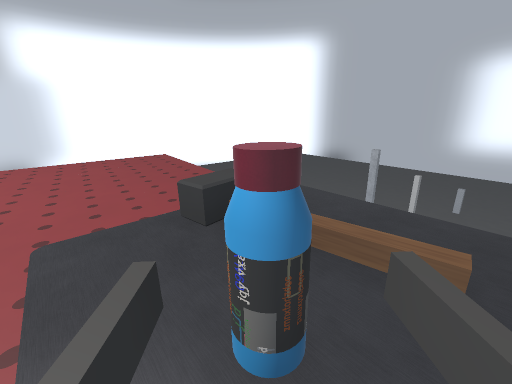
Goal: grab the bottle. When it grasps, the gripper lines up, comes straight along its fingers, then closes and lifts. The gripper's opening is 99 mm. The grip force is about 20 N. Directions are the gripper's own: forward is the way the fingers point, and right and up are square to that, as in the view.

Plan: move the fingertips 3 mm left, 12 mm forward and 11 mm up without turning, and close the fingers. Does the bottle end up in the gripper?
Yes

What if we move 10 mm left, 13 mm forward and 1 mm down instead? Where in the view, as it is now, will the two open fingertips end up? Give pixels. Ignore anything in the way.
(149, 266) and (350, 258)

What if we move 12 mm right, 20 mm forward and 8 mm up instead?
(196, 242) and (389, 235)

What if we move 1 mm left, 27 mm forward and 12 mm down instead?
(178, 269) and (354, 262)

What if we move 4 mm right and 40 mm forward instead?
(191, 238) and (356, 232)

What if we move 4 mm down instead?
(162, 290) and (383, 281)

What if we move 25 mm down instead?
(168, 327) and (378, 317)

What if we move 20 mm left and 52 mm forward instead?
(157, 229) and (310, 224)

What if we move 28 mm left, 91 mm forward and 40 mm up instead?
(158, 158) and (290, 154)
